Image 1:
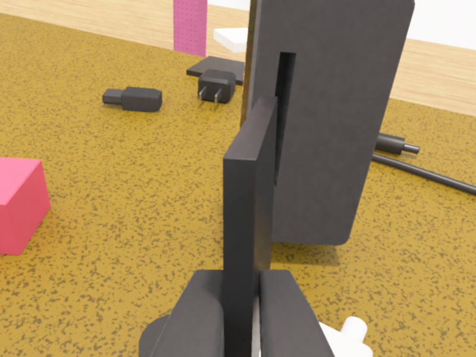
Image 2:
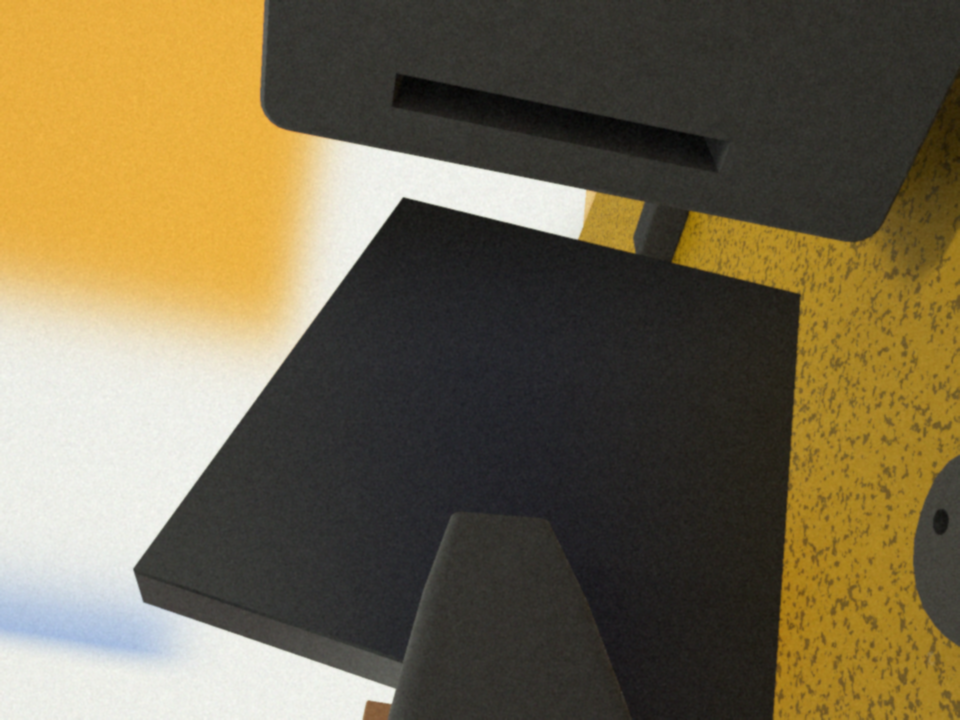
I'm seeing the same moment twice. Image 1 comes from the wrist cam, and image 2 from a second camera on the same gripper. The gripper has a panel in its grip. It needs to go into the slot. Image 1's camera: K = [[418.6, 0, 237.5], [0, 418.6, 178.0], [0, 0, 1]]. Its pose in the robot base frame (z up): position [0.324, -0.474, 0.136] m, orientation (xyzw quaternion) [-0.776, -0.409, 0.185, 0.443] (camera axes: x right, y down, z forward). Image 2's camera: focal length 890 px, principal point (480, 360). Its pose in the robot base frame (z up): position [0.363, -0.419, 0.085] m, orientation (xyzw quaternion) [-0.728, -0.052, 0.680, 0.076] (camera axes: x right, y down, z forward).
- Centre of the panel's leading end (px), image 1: (265, 183)
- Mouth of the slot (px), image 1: (278, 125)
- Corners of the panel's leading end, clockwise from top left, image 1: (260, 96), (277, 96), (270, 260), (255, 259)
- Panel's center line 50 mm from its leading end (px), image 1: (247, 268)
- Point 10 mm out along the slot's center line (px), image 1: (280, 138)
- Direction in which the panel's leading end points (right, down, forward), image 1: [0.14, -0.32, 0.94]
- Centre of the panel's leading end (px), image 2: (591, 257)
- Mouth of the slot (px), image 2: (561, 124)
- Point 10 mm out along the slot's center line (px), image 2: (563, 147)
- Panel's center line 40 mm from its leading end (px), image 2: (510, 471)
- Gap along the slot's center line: 33 mm
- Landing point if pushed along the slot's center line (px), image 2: (581, 163)
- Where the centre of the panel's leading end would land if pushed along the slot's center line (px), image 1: (261, 136)

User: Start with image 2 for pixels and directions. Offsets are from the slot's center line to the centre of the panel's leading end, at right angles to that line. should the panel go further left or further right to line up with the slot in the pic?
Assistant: further left

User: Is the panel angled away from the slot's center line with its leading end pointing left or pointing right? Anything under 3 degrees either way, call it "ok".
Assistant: Right

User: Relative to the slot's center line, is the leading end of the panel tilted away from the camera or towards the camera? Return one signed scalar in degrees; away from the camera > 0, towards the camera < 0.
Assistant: -4

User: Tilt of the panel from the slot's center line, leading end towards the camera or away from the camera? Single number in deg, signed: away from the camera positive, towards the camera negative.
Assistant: -4

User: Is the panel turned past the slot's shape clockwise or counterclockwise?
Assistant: counterclockwise

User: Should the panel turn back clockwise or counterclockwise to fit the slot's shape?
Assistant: clockwise

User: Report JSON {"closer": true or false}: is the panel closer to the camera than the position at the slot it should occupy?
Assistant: {"closer": false}

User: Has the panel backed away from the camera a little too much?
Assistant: Yes
